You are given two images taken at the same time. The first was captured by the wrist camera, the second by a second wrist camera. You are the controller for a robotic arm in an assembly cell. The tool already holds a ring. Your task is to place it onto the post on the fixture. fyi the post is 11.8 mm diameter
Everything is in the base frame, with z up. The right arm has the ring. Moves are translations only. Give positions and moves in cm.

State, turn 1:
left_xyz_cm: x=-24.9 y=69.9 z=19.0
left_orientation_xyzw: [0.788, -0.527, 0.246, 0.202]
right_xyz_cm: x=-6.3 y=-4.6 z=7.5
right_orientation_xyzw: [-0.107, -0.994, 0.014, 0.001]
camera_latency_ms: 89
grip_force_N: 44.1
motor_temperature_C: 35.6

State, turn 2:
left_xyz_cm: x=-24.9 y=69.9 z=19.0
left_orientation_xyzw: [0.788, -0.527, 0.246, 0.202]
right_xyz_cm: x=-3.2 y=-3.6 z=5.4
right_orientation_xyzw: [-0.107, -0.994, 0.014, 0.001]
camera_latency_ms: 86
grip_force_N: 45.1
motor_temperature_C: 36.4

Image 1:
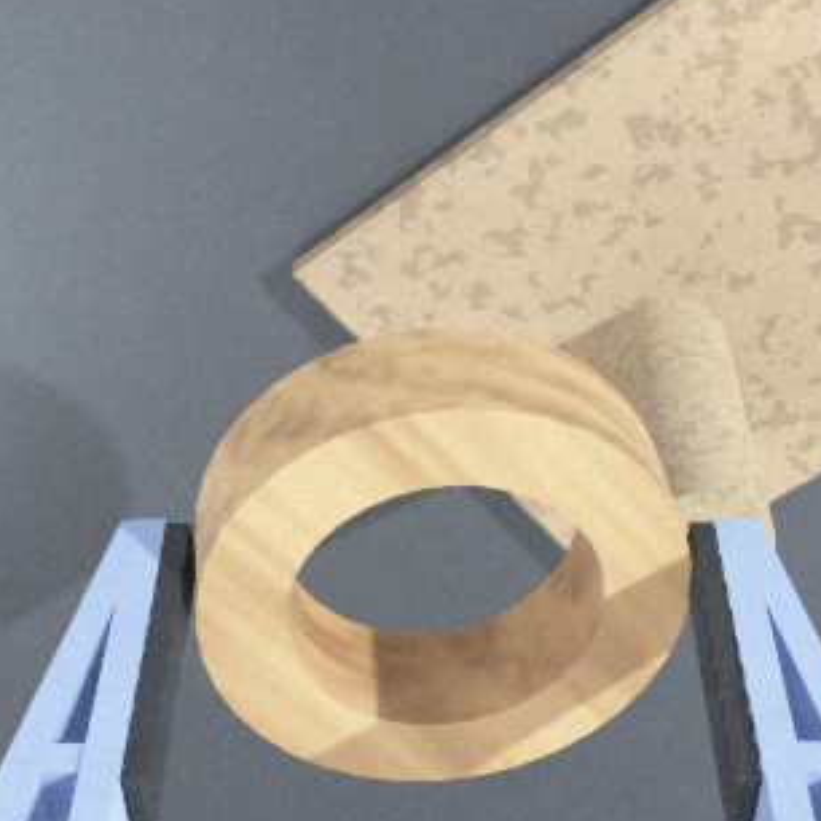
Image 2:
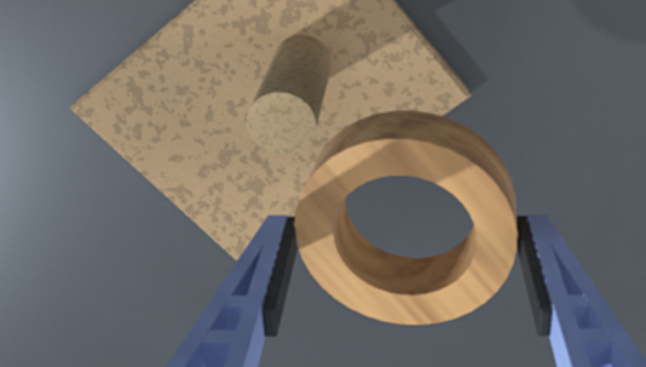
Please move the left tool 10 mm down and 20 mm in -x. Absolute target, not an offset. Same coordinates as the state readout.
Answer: x=-26.9 y=69.9 z=18.0
